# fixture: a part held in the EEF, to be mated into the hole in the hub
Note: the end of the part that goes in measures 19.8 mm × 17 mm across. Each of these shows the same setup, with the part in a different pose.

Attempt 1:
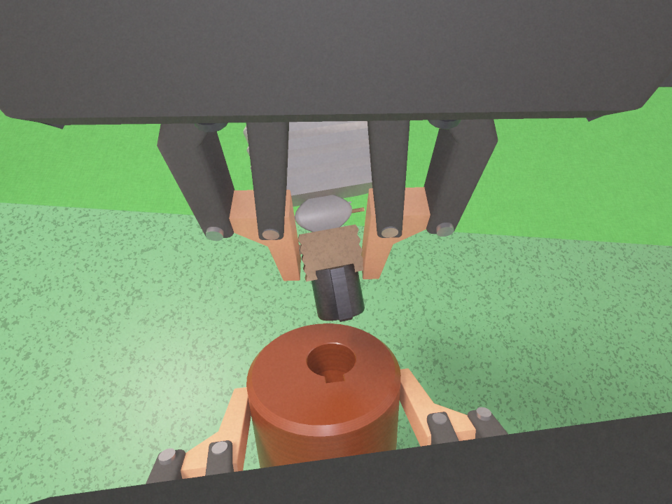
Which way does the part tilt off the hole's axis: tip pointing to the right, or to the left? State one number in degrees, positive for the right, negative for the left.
+9
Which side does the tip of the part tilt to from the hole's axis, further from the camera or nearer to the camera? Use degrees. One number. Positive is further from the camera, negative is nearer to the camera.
-20
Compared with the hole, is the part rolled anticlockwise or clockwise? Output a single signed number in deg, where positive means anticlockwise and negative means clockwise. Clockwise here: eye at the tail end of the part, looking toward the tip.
+2
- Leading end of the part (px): (341, 313)
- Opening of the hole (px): (331, 358)

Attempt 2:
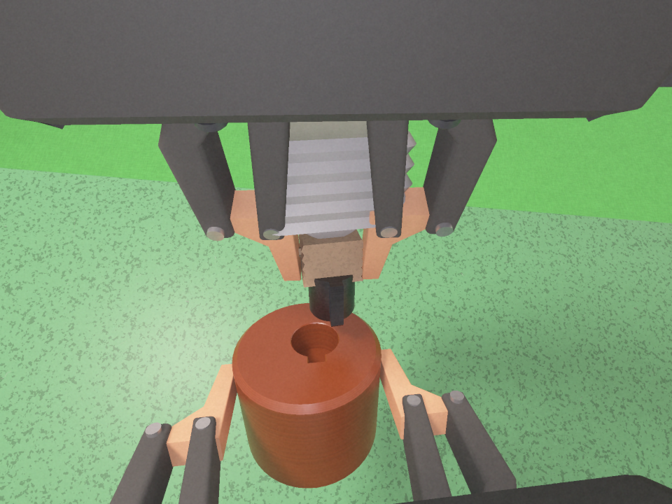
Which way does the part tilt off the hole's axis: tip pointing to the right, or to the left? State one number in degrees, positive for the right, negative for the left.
0
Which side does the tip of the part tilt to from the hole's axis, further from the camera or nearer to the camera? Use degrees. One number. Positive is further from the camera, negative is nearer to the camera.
+1
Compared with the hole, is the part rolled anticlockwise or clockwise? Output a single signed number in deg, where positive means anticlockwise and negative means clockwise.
+4
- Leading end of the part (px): (332, 307)
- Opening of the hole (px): (314, 338)
